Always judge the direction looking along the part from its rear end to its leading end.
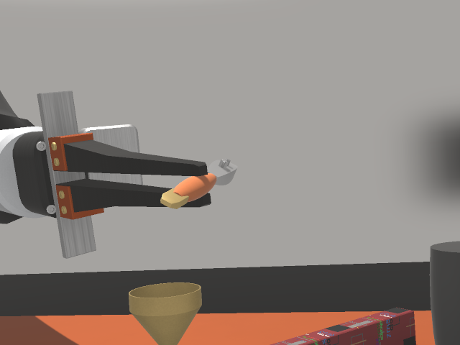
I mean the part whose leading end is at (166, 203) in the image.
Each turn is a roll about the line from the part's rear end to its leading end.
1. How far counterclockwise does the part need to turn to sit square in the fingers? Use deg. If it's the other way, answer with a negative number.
-30
